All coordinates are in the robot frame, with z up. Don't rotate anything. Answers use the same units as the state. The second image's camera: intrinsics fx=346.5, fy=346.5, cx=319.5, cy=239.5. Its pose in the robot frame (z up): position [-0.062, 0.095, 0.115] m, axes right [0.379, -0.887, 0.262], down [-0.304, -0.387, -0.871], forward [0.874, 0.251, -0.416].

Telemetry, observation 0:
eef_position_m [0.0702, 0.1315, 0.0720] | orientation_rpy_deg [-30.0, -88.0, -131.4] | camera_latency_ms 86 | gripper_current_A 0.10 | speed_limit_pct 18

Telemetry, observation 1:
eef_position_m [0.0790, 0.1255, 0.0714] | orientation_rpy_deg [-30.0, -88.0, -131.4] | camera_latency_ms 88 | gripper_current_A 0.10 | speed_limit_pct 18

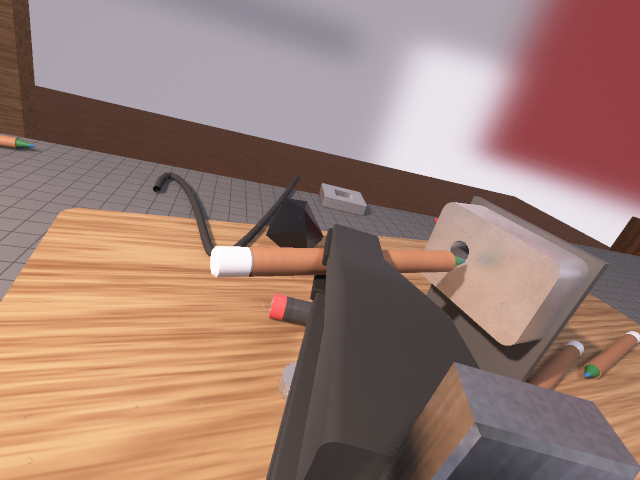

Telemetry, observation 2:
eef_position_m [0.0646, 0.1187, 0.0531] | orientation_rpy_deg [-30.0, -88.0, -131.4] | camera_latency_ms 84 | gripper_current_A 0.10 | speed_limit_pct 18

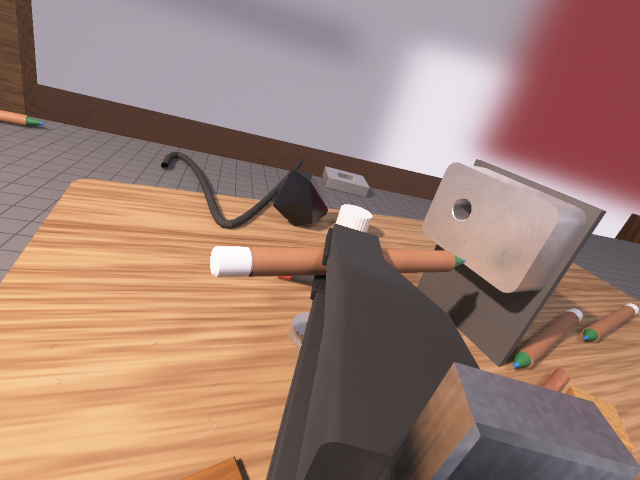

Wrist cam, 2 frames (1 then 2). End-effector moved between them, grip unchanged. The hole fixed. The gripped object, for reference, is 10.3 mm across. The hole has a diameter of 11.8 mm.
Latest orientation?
[-30.0, -88.0, -131.4]
